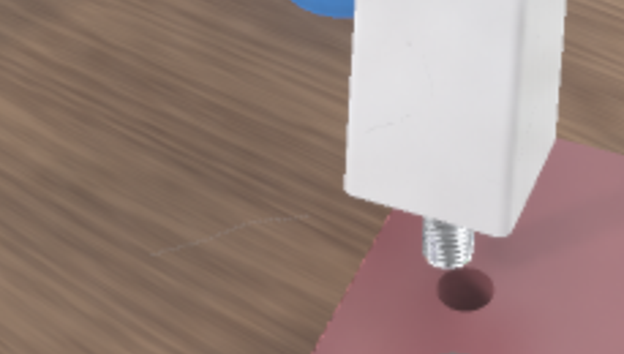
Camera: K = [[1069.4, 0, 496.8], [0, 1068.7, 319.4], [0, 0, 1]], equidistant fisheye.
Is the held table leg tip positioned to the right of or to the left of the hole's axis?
left
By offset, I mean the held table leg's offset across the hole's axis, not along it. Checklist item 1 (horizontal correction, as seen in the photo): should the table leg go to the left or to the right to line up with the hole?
Right
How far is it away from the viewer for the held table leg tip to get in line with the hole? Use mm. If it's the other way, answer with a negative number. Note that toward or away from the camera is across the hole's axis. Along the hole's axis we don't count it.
-3.1
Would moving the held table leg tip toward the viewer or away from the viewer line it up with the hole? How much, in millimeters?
3.1 mm toward
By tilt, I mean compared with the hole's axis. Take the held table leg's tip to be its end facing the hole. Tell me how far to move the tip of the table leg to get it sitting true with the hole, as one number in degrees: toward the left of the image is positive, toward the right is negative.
-3°
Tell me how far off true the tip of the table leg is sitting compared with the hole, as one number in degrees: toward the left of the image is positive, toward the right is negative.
3°
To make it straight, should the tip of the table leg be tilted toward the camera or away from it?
The tip should be tilted 2° away from the camera.
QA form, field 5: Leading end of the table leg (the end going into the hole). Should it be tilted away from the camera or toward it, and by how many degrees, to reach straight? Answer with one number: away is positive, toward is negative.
2°
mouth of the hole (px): [465, 289]
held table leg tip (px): [447, 252]
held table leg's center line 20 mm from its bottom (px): [453, 153]
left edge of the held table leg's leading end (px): [422, 251]
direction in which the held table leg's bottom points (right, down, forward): [-0.08, 0.65, 0.76]
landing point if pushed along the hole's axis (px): [447, 273]
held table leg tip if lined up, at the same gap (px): [465, 267]
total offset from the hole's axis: 4.2 mm
